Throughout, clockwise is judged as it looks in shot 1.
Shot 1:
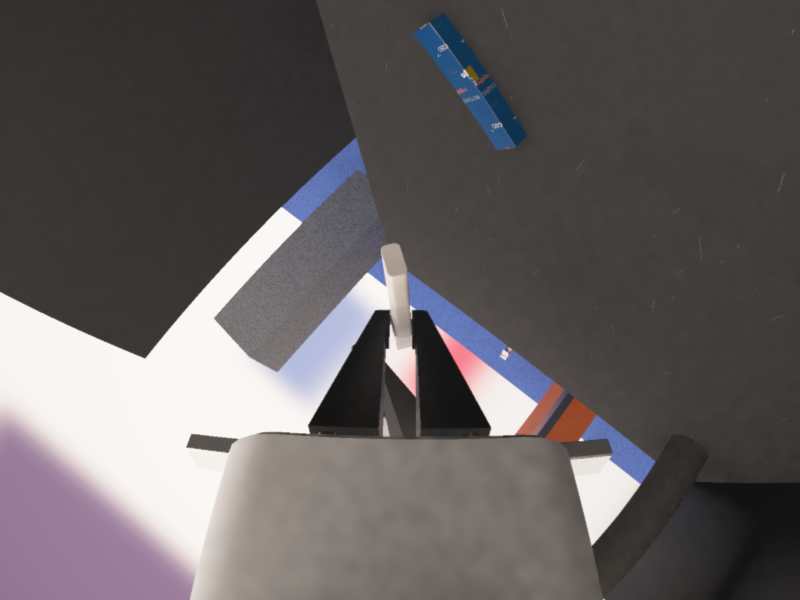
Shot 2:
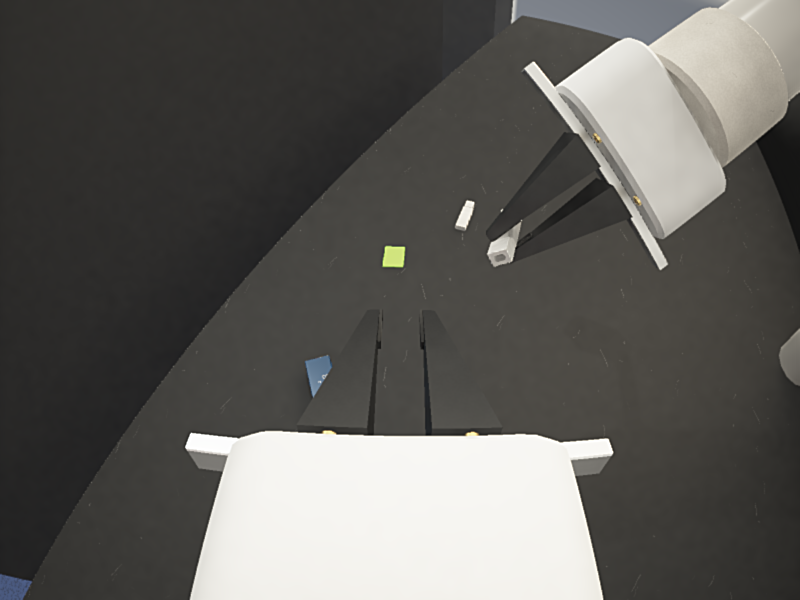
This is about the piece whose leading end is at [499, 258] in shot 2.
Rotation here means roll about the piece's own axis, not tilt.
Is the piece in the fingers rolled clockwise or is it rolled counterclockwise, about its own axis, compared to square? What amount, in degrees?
14° counterclockwise

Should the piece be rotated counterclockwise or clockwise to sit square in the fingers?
clockwise
